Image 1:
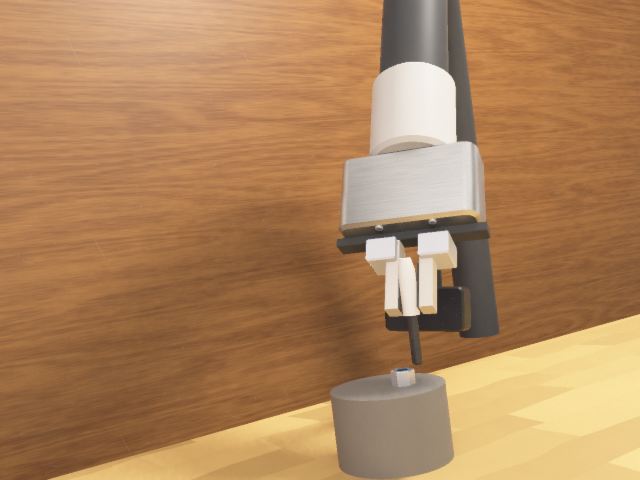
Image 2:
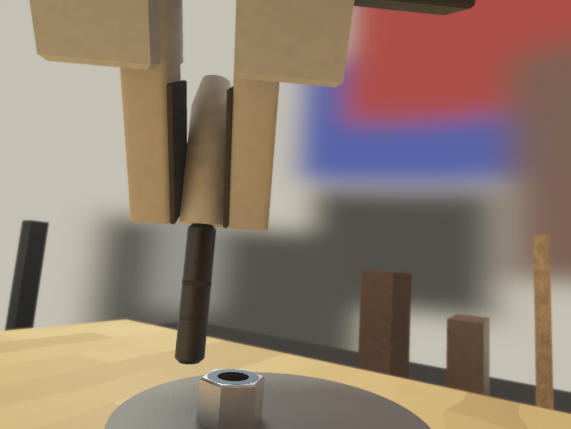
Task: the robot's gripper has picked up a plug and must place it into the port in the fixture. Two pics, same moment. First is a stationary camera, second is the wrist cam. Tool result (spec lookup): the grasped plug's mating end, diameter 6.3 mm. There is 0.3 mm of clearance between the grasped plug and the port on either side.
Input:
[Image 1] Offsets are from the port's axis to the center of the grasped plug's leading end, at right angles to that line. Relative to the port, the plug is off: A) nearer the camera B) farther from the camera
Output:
A

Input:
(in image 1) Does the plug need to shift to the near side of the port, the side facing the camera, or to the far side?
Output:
far

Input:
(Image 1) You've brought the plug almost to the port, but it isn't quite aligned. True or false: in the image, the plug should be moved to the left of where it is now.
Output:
True

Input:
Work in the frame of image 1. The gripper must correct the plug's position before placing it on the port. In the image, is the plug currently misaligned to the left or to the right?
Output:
To the right
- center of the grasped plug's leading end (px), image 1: (417, 364)
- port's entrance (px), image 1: (402, 369)
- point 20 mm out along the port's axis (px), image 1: (398, 337)
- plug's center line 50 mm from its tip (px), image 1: (407, 281)
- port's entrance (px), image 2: (233, 376)
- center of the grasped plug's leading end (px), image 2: (189, 361)
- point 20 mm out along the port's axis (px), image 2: (240, 284)
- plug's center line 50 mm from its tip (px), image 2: (210, 139)
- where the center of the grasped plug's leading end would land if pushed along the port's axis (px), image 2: (187, 375)
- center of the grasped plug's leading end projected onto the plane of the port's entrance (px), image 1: (418, 368)
